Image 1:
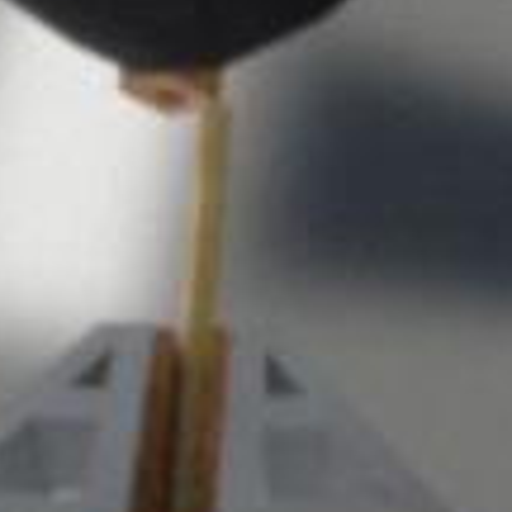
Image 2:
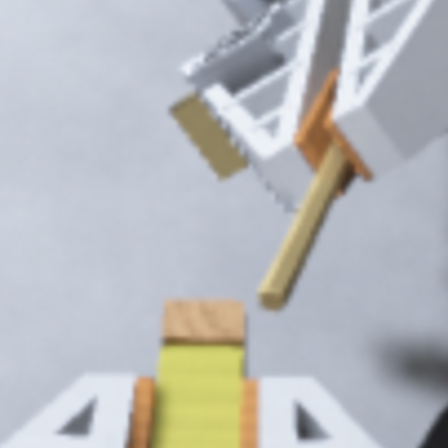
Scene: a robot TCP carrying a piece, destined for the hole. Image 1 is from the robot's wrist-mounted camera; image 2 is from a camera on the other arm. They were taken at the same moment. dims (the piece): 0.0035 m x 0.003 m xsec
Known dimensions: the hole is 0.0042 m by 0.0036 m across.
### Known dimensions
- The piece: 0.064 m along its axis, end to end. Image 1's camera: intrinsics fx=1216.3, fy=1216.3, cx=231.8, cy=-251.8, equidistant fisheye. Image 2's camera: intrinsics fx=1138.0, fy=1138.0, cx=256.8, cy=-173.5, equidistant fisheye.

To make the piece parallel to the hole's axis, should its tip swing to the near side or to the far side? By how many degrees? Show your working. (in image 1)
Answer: If it were straight, the piece would be seen about 66° from end-on
It's seen about 45° from end-on
Its tail end leans 66 - 45 = 21° to the near side, so its tip points to the far side
Answer: 21° to the near side
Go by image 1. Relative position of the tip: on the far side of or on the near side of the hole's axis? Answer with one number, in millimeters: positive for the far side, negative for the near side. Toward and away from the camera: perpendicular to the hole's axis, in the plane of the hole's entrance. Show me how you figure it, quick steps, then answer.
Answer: Image 1: tip at (216, 108), hole at (168, 97)
Image 2: tip at (271, 301), hole at (206, 325)
Let g be the gap along the axis, d the offset away from image 1's camera, and s the offset to the right in image 1
s ≈ 5.7 mm
In image 1 it looks 0.8 mm out along the axis: 0.91 g + 0.41 d - 0.01 s = 0.8
In image 2 it looks 6.9 mm across the axis (right is positive): -0.76 d + 0.65 s = 6.9
Solving: g = 2.8 mm, d = -4.2 mm
Answer: -4.2
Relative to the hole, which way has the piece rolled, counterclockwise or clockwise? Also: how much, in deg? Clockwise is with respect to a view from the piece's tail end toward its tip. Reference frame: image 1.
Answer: Unclear from this view: somewhere between 32° clockwise and 6° counterclockwise. I'd look again from closer, or from another side.
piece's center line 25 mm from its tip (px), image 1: (201, 279)
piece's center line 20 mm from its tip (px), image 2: (312, 213)
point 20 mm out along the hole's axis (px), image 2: (214, 197)
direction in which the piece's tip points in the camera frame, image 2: [-0.27, 0.19, -0.94]
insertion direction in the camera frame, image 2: [-0.01, 0.46, -0.89]
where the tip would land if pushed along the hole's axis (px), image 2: (270, 320)
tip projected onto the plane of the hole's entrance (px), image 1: (218, 87)
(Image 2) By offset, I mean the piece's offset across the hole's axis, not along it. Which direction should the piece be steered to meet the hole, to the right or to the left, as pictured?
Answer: It should be steered to the left.
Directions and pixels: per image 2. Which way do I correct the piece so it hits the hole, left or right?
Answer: left
